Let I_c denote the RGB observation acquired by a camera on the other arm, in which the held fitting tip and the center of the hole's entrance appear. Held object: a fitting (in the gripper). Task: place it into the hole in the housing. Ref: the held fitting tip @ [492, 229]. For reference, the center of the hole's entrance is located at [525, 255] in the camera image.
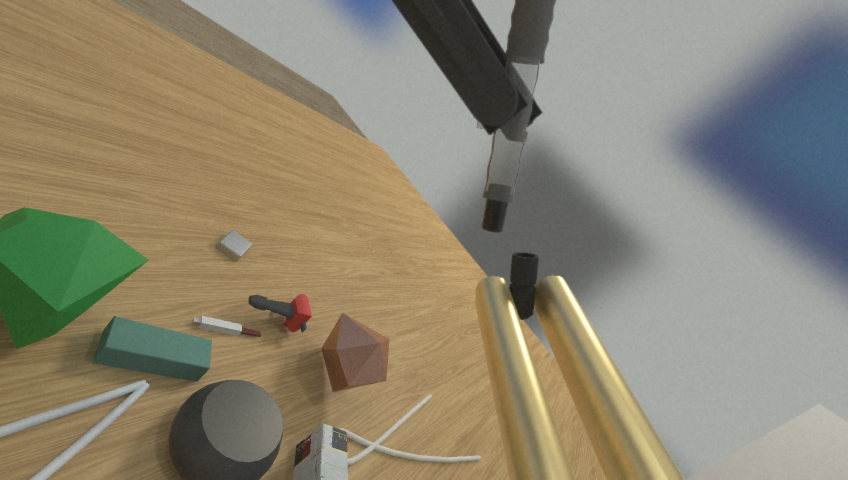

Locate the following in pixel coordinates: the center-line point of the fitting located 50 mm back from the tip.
[527, 43]
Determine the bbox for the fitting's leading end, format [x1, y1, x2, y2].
[481, 225, 502, 232]
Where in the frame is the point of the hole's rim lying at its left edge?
[516, 254]
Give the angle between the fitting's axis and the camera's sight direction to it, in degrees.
75.2 degrees
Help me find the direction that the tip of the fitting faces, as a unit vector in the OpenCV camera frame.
[-0.13, 0.94, 0.31]
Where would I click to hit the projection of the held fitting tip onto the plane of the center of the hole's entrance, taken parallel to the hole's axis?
[488, 279]
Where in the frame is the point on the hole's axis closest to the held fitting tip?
[529, 215]
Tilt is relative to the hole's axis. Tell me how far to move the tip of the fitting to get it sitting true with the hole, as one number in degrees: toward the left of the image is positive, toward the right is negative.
-6.2°
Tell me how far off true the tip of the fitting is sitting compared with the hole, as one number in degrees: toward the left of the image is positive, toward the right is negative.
6.2°
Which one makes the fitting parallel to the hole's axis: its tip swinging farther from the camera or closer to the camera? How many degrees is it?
Closer, 5.6 degrees
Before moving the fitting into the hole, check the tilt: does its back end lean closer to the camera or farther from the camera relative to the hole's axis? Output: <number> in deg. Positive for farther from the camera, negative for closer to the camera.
-5.6
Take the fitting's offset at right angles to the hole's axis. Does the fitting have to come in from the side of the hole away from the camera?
No
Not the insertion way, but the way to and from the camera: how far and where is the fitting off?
40.0 mm too close to the camera
